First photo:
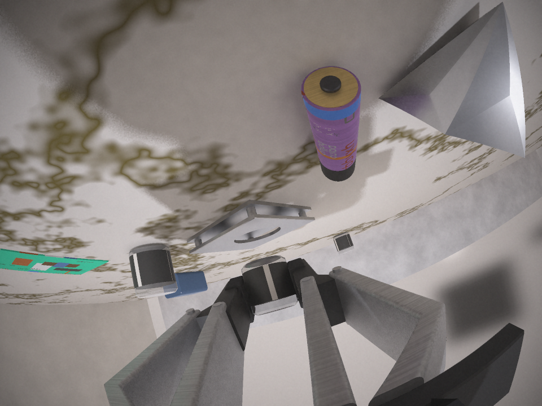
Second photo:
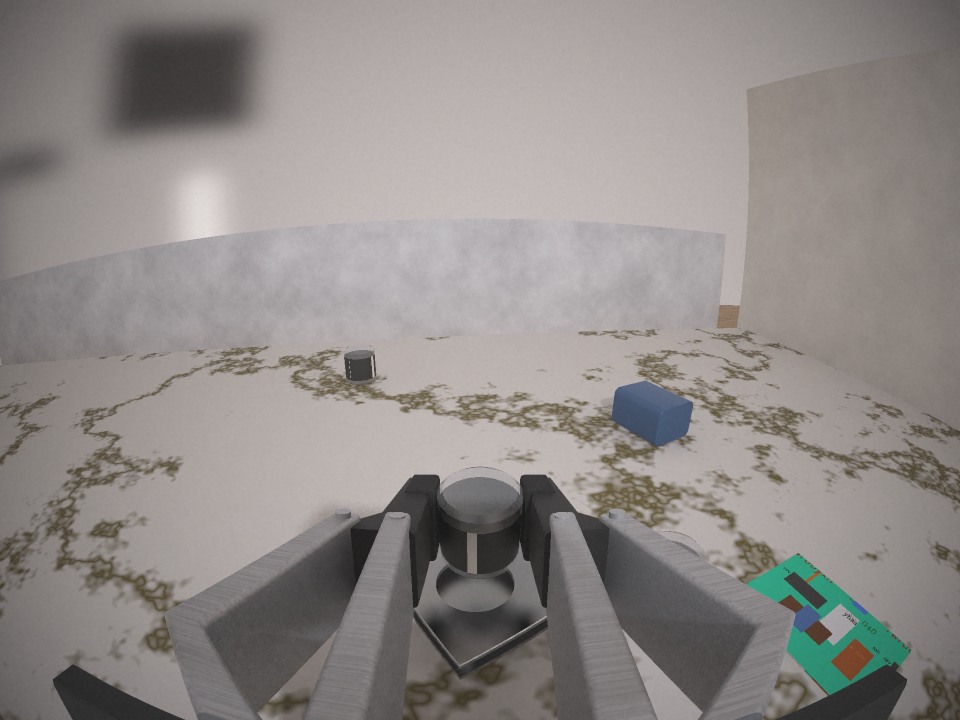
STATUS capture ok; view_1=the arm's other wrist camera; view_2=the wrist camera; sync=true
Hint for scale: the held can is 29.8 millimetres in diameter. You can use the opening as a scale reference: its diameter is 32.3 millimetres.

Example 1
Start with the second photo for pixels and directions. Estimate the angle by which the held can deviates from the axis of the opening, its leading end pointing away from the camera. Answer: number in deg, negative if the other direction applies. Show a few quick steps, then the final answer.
If it were straight, the held can would be seen about 46° from end-on
It's seen about 41° from end-on
Its rear end leans 46 - 41 = 5° closer to the camera, so its leading end points farther from the camera
Answer: 5
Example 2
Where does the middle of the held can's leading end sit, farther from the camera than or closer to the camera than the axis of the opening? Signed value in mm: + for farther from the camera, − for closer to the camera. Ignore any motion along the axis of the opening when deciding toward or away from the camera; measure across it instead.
0.0
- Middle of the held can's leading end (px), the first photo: [262, 261]
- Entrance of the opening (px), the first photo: [257, 235]
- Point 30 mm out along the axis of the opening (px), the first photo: [270, 278]
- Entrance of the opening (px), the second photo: [475, 582]
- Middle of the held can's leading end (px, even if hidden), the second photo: [479, 552]
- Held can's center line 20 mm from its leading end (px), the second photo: [480, 516]
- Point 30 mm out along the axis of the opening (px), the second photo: [474, 529]
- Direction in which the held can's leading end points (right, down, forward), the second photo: [-0.01, 0.92, 0.39]
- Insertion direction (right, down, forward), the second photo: [0.00, 0.95, 0.31]
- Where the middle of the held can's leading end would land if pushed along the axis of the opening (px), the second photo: [479, 582]
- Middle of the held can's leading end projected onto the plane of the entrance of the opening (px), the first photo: [254, 236]
